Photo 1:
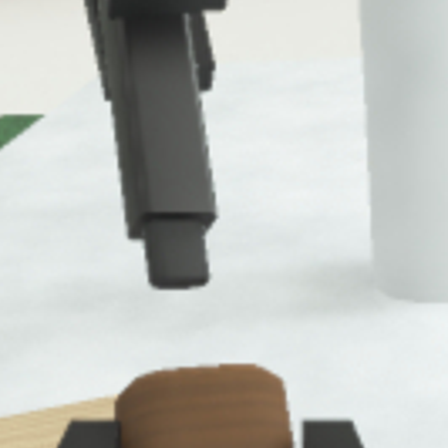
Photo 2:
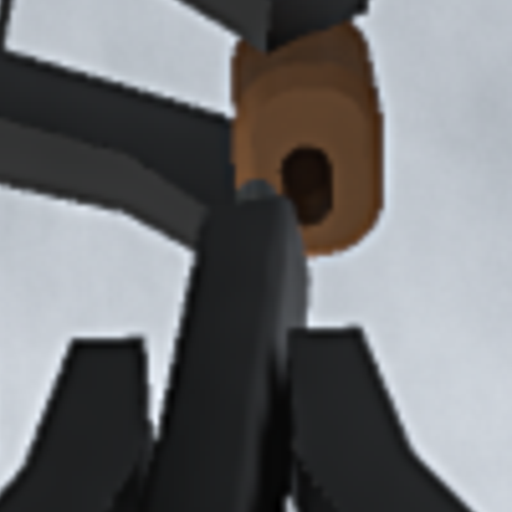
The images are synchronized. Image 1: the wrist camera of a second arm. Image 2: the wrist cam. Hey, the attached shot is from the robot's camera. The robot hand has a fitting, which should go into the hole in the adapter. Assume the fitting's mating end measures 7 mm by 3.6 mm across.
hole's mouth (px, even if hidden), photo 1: [210, 381]
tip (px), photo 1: [179, 283]
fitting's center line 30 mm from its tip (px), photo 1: [147, 40]
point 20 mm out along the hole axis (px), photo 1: [187, 223]
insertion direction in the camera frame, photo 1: [0.14, 0.94, -0.31]
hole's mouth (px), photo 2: [306, 186]
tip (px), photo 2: [261, 214]
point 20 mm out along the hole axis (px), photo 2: [318, 294]
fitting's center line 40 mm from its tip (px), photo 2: [221, 480]
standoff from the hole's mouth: 10.3 mm
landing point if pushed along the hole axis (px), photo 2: [258, 162]
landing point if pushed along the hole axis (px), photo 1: [191, 368]

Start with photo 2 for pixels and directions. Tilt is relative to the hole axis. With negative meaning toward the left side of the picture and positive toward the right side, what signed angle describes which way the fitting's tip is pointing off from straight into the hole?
+5°

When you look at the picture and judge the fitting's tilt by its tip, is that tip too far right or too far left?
The tip is too far right.

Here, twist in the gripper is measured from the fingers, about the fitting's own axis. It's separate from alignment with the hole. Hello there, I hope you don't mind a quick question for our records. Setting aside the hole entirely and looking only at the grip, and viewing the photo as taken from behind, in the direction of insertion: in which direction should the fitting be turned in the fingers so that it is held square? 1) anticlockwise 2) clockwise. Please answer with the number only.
2

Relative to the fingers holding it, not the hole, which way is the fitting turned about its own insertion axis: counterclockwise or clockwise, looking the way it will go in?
Counterclockwise

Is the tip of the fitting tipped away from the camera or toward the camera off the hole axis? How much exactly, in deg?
away, 1 degree

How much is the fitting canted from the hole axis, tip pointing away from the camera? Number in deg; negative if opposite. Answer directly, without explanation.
1

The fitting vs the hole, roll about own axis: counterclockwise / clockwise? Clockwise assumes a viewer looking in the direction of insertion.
counterclockwise

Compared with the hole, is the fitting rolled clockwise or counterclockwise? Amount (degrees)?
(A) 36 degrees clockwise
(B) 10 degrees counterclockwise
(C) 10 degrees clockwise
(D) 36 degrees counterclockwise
B

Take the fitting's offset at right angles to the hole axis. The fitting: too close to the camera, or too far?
Too close

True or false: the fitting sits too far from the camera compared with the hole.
False

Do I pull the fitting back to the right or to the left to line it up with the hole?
right

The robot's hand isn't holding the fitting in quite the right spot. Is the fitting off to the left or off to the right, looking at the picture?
It's off to the left.

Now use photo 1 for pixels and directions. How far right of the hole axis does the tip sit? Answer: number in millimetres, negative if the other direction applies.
-1.9
